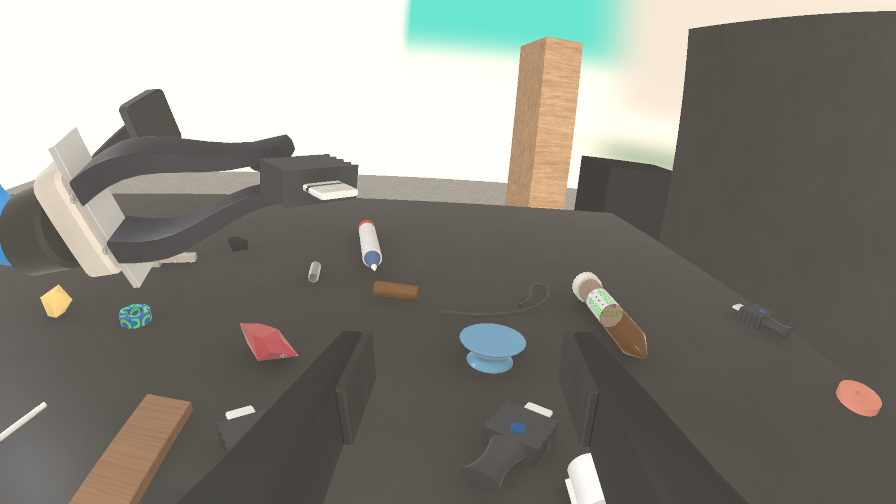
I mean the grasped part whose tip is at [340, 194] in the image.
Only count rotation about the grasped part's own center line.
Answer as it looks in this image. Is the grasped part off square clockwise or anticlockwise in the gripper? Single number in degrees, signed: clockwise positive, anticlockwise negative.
24
